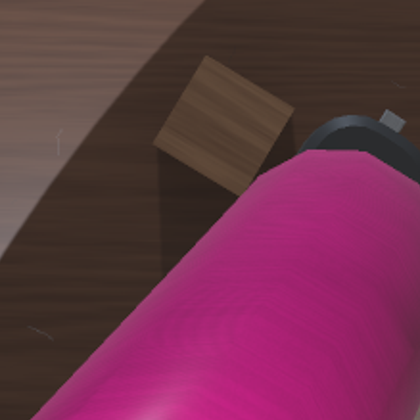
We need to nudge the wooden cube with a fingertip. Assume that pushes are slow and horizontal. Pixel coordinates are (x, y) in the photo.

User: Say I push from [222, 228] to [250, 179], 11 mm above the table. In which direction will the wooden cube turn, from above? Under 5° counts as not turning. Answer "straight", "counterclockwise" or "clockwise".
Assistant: counterclockwise
